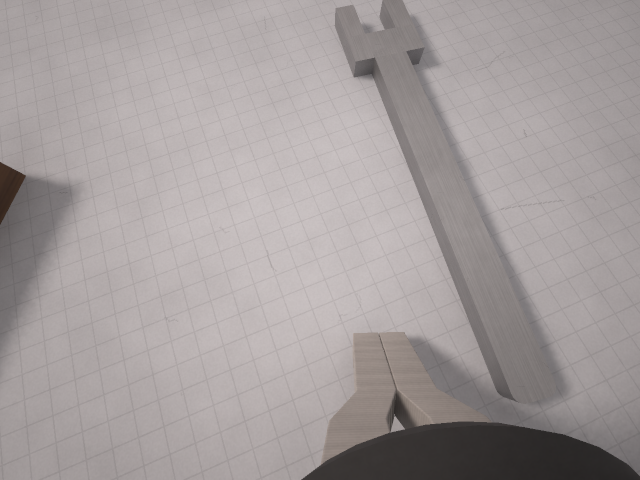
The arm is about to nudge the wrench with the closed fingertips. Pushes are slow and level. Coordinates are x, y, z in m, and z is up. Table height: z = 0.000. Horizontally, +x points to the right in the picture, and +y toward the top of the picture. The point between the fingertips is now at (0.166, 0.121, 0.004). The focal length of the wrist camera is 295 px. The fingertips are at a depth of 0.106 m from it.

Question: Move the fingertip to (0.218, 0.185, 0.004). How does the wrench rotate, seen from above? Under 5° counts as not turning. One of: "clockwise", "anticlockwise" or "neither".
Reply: anticlockwise
